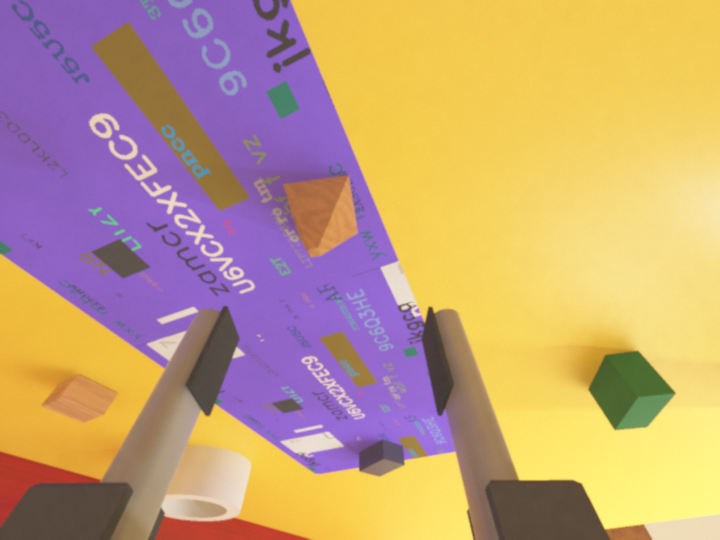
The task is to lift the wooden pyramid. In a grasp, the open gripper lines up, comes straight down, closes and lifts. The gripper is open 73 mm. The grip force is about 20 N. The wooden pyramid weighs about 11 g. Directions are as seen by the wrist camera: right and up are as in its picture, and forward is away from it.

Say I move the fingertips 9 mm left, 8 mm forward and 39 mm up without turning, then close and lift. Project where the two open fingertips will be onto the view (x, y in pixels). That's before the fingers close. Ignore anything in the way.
(219, 223) and (398, 224)

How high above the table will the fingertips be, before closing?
41 mm

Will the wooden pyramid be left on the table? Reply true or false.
true
